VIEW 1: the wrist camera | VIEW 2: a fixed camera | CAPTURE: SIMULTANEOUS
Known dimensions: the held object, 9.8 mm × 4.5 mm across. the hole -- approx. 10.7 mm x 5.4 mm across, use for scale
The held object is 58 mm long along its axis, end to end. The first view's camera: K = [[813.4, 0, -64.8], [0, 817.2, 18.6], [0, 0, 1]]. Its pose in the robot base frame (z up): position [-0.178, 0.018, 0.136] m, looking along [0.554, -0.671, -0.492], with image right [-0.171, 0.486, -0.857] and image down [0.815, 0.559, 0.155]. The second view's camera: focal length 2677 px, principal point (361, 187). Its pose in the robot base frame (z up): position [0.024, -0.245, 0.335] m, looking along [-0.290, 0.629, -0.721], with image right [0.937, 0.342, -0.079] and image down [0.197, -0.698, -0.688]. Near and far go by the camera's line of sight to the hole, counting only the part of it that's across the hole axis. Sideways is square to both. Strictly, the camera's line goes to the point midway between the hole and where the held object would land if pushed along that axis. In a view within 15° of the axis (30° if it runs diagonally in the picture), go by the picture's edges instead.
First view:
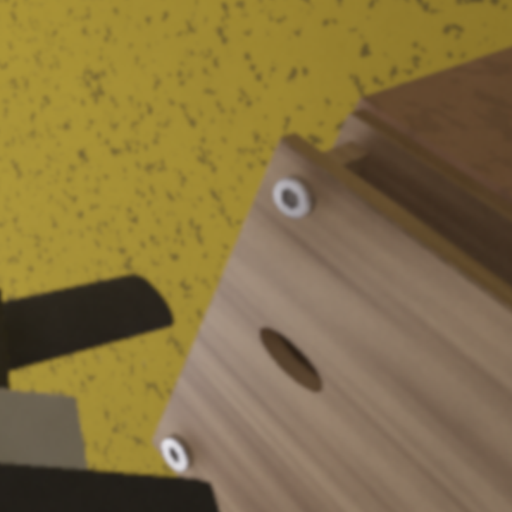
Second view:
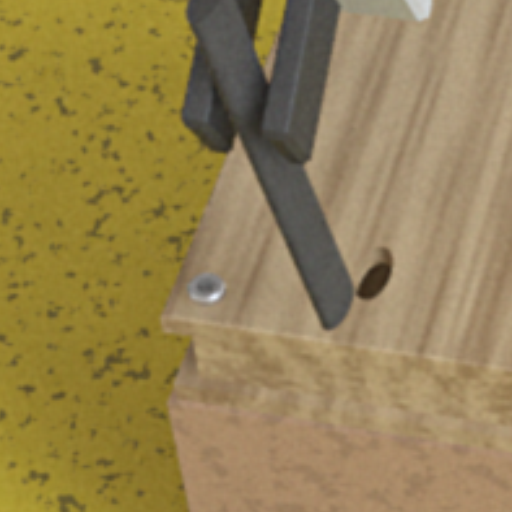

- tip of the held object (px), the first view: (150, 299)
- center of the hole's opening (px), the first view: (289, 358)
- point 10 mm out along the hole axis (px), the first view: (241, 385)
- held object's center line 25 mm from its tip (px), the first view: (19, 331)
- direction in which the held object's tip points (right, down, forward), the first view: [0.82, 0.03, 0.57]
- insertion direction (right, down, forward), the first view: [0.86, -0.15, 0.49]
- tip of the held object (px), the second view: (337, 304)
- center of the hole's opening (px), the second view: (373, 273)
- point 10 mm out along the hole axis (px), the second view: (368, 226)
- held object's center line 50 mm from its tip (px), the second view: (225, 42)
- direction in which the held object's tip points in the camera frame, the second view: [0.28, 0.69, 0.67]
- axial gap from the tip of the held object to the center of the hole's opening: 11.4 mm
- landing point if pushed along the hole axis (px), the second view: (344, 356)
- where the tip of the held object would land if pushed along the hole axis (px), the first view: (204, 275)

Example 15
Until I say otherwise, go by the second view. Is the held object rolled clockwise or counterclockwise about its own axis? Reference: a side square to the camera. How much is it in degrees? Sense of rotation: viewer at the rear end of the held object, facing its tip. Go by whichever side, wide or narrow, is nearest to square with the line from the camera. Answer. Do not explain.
clockwise, 32°

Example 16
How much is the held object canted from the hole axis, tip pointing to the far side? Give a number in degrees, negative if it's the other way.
-3

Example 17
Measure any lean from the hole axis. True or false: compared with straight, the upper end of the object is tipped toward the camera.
False

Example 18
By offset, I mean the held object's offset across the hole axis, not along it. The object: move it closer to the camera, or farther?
Farther

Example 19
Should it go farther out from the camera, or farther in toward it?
Farther out from the camera, 15.1 mm.

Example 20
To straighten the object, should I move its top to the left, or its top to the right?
Top to the right

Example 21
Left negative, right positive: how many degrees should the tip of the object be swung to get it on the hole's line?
-11°

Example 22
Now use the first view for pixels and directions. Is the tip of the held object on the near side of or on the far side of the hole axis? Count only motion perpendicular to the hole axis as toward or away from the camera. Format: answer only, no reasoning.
far side
